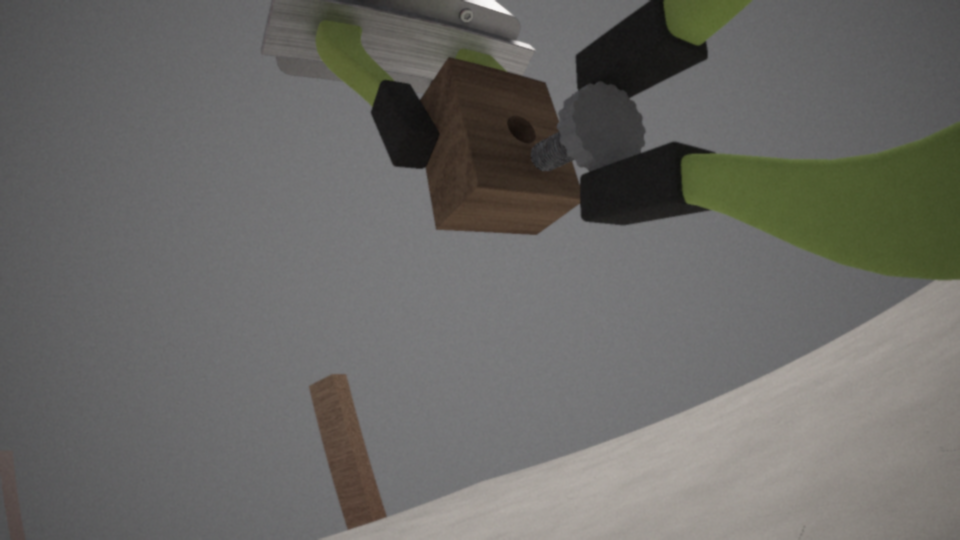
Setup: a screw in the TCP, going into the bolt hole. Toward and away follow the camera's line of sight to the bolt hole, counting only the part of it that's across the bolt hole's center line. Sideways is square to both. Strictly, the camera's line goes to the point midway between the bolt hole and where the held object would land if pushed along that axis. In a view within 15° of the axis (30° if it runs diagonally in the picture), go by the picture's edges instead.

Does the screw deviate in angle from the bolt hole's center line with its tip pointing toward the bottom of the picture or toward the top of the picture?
up
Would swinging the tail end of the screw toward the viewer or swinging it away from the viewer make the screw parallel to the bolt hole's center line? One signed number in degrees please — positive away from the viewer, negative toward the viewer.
+21
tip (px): (543, 157)
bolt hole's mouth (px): (521, 129)
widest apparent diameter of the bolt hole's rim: 34 px
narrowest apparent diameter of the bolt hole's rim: 20 px
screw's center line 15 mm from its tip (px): (585, 136)
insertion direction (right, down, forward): [-0.49, 0.37, 0.79]
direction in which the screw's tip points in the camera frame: [-0.36, 0.03, 0.93]
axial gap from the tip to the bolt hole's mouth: 1.4 mm
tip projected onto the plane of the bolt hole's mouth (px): (539, 160)
